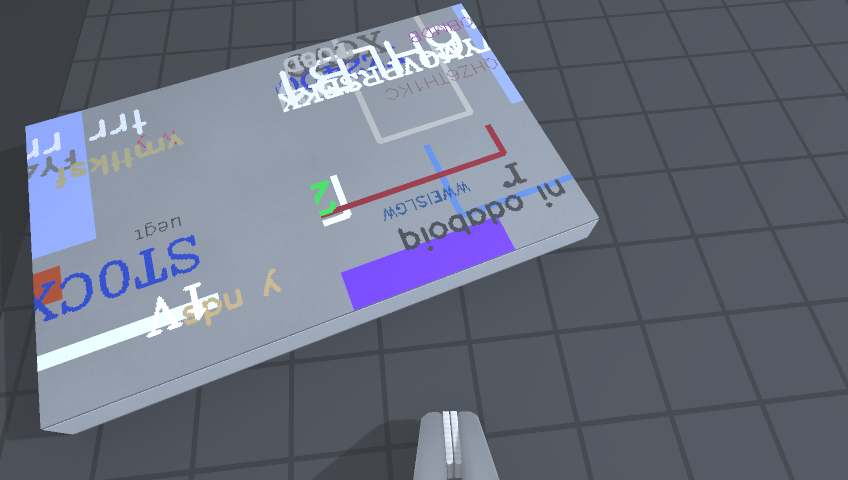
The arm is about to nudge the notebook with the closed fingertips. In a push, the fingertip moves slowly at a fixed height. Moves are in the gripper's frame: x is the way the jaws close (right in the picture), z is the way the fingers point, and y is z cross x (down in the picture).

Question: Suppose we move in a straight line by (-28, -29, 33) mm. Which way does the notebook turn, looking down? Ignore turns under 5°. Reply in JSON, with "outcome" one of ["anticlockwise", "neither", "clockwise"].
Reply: {"outcome": "neither"}

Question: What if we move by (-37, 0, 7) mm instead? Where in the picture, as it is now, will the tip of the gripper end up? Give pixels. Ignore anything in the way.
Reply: (297, 401)
